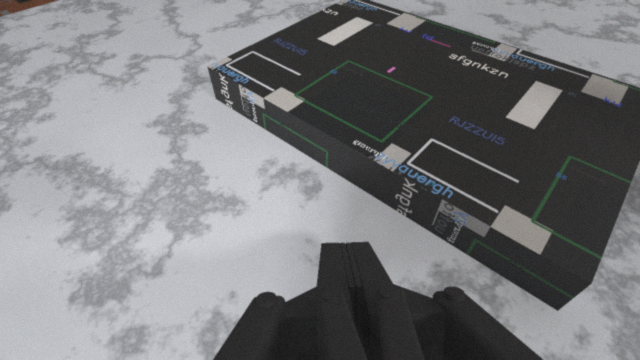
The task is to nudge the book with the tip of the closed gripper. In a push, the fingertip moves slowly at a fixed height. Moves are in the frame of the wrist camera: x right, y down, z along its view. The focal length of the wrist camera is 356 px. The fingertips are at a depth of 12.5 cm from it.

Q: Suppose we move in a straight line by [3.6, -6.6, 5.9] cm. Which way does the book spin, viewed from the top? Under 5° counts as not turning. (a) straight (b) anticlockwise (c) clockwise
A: a
